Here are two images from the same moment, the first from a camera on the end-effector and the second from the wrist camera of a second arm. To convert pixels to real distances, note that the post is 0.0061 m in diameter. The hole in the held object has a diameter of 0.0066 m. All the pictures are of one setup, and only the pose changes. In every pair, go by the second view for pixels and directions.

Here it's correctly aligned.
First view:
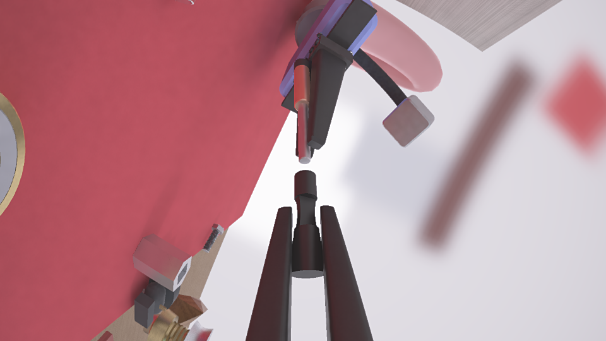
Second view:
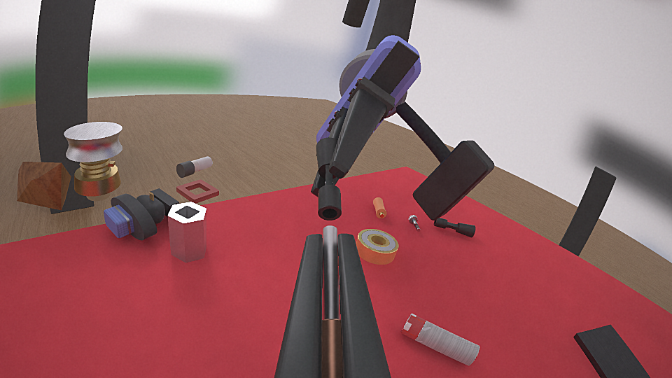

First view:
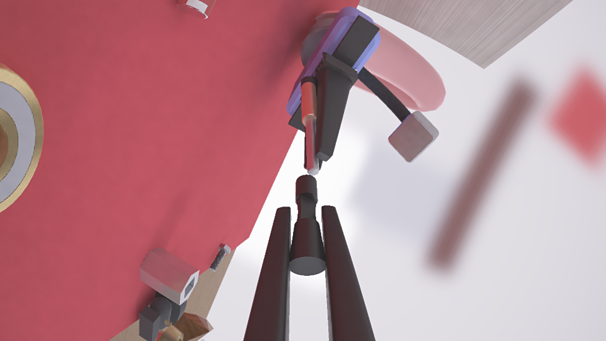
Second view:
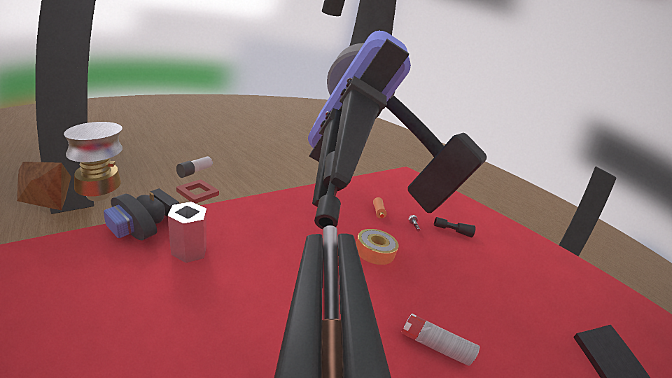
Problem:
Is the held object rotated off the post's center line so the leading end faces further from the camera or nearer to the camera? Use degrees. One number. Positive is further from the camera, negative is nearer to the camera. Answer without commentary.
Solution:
-5
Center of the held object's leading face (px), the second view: (325, 222)
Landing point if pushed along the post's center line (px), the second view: (325, 233)
